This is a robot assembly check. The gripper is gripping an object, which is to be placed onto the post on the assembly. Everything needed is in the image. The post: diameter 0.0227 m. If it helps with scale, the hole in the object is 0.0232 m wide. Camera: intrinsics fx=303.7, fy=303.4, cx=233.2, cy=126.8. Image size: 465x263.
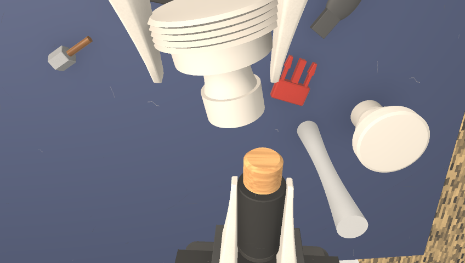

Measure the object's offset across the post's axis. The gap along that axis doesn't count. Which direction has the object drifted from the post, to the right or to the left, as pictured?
It has drifted to the left.
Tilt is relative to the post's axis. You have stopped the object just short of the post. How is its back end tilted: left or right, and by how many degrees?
Left, 10°
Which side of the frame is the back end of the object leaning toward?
Left
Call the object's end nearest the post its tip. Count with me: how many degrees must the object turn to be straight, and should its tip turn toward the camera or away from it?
2 degrees, toward the camera.
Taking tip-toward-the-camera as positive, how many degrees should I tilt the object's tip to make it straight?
2 degrees
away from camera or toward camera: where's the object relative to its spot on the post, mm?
away from camera, 2.8 mm
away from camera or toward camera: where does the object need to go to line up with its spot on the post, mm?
toward camera, 2.8 mm
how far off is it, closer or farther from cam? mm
farther, 2.8 mm
